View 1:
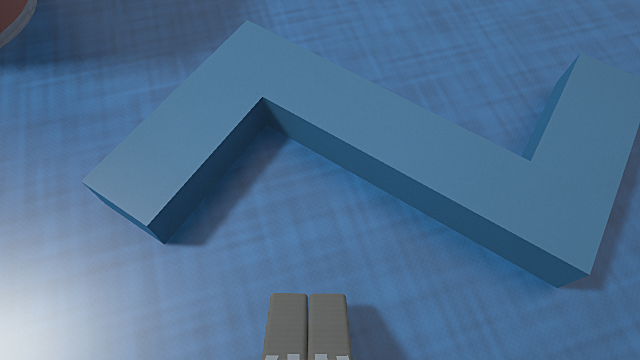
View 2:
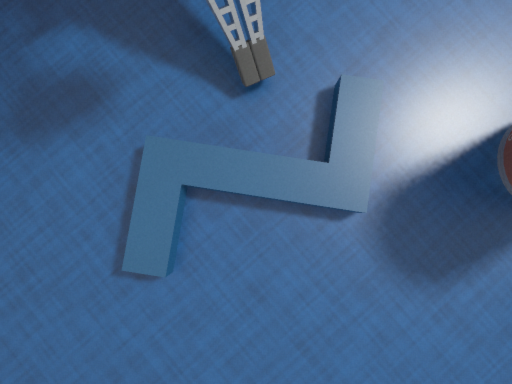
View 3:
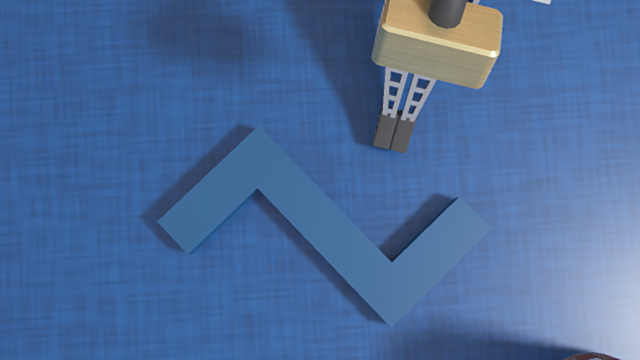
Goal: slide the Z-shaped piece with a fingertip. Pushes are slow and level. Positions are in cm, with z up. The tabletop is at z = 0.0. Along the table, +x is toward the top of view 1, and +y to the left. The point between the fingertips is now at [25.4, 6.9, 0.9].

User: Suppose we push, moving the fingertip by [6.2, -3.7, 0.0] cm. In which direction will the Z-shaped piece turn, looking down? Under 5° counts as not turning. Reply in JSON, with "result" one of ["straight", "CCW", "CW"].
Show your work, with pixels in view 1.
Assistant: The push goes from [308, 306] to [417, 124].
In view 1, it goes mostly up.
The center of mass is at [387, 141].
The push's line passes right of the center of mass.
Pushing up, right of the center of mass, turns it counterclockwise.
Answer: {"result": "CCW"}

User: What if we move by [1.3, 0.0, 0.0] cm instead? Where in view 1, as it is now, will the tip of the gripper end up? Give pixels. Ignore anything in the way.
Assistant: [308, 260]
